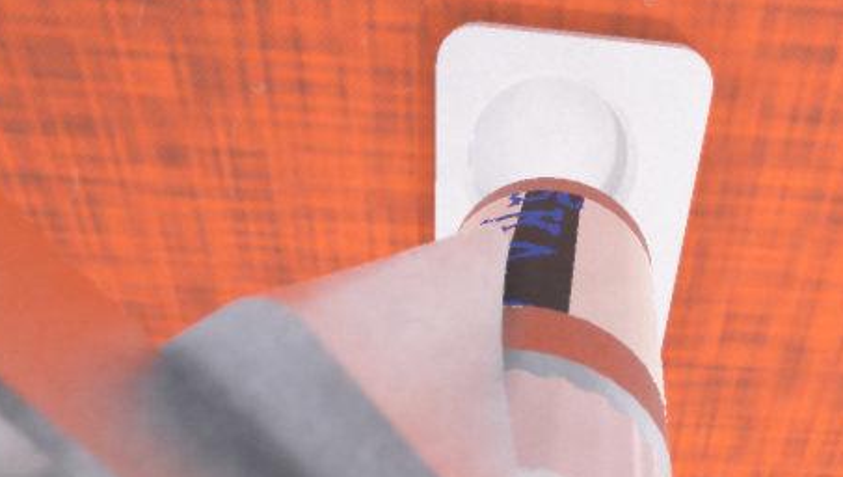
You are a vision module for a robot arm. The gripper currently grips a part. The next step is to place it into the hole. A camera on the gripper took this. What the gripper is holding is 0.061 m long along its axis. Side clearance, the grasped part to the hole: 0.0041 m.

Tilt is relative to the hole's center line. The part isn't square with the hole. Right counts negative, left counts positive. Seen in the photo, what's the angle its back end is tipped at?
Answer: 3.5°
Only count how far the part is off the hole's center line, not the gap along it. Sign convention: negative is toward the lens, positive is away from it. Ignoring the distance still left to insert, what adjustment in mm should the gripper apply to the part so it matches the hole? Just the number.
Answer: 3.7
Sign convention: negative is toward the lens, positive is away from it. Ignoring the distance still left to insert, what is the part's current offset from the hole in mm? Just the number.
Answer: -3.7
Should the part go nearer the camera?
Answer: No
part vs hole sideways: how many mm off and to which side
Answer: 1.3 mm, right
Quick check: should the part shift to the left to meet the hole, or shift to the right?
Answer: It should shift to the left.
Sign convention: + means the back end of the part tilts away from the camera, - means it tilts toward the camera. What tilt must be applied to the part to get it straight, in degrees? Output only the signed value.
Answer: -2.2
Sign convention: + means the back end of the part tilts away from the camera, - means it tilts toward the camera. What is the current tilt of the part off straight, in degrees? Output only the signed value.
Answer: +2.2
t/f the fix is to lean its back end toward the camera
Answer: true
